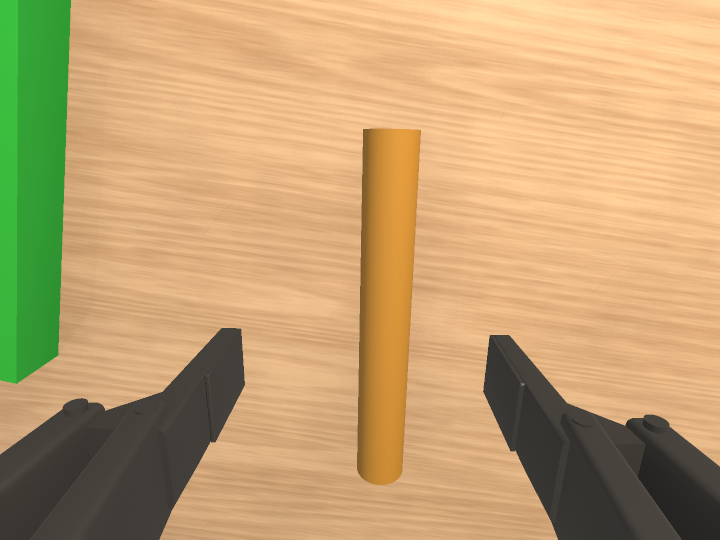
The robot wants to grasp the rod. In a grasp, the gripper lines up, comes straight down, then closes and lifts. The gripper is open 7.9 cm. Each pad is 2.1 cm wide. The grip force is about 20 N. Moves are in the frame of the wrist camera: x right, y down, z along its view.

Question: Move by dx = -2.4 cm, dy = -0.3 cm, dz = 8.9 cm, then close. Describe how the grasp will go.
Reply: A finger hits the rod on the way in.

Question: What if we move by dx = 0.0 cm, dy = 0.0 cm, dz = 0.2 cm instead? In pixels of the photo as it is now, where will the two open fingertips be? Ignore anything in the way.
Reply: [245, 356] and [484, 362]

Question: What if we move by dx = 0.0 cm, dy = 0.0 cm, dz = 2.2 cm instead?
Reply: [257, 345] and [467, 351]

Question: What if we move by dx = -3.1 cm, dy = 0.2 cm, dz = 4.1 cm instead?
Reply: [196, 341] and [382, 346]

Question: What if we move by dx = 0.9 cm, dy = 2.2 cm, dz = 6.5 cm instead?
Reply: [299, 374] and [464, 379]

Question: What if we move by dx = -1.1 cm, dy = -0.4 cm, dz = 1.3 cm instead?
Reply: [222, 338] and [443, 344]

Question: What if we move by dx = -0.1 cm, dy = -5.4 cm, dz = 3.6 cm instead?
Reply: [265, 207] and [458, 211]
